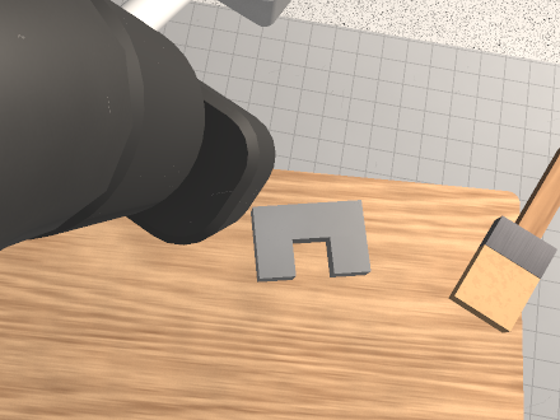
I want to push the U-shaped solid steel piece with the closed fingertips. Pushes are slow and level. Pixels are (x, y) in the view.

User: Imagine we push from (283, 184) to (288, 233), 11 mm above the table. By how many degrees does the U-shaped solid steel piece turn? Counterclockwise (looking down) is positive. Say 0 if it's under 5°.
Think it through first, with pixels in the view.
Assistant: In the view, it goes mostly down.
The center of mass is at (308, 237).
The push's line passes left of the center of mass.
Pushing down, left of the center of mass, turns it counterclockwise.
Answer: 32
